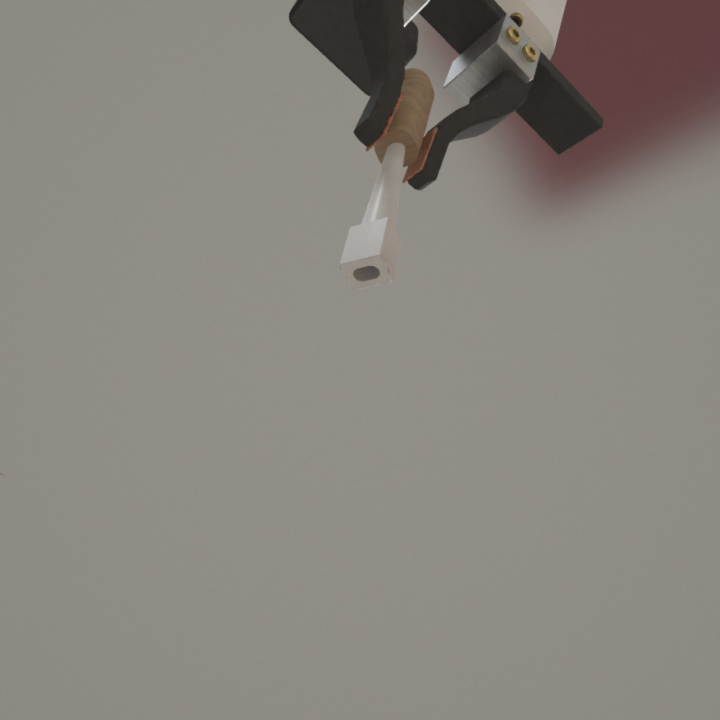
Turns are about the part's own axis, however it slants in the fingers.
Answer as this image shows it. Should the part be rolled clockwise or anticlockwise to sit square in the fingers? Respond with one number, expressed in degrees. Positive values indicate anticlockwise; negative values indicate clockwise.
26
